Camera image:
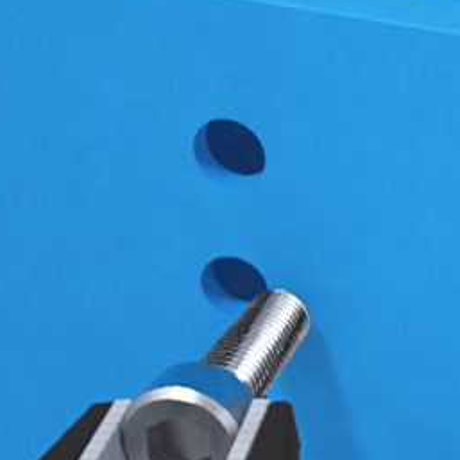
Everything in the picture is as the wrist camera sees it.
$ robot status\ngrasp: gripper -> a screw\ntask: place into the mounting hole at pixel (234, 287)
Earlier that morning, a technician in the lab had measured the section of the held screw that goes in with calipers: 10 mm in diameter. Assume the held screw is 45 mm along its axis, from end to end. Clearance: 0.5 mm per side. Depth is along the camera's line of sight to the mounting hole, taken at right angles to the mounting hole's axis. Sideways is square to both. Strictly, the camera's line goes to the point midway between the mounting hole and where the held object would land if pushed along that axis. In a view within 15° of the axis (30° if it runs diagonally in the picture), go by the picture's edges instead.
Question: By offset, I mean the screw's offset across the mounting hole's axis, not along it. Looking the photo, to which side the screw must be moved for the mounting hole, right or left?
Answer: Left
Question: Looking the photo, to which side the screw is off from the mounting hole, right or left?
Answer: Right
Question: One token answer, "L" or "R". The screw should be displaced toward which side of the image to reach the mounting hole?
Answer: L
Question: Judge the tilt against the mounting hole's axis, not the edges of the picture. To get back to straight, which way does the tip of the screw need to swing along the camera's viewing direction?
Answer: Toward the camera
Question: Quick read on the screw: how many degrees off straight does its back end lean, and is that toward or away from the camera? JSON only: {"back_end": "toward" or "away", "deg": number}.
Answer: {"back_end": "toward", "deg": 7}
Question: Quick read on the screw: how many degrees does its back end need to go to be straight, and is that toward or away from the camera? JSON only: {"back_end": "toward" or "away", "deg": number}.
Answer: {"back_end": "away", "deg": 7}
